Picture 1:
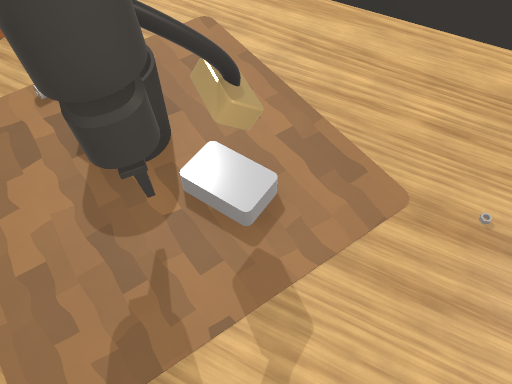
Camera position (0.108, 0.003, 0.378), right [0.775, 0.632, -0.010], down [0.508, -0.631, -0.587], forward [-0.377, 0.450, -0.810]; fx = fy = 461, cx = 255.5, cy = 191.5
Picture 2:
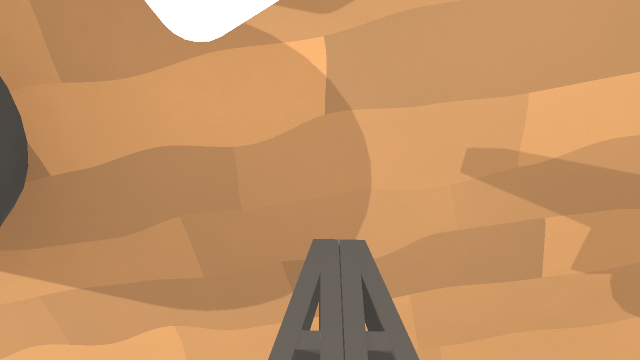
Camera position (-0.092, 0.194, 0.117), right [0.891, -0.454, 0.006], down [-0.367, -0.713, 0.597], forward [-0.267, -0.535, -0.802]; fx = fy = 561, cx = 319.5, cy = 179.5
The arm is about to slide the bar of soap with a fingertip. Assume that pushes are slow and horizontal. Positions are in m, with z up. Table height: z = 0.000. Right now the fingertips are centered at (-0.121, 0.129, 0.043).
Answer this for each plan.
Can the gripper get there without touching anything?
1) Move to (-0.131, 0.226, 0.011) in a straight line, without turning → No.
